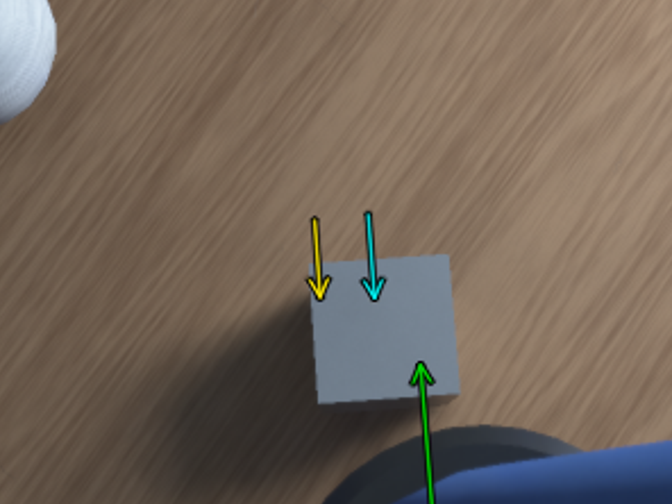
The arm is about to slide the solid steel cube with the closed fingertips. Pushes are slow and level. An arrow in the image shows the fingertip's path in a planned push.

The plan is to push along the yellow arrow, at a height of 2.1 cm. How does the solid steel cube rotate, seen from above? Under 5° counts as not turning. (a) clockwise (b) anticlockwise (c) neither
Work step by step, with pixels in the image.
The push goes from (314, 219) to (320, 297).
In the image, it goes mostly down.
The center of mass is at (381, 338).
The push's line passes left of the center of mass.
Pushing down, left of the center of mass, turns it counterclockwise.
Answer: b
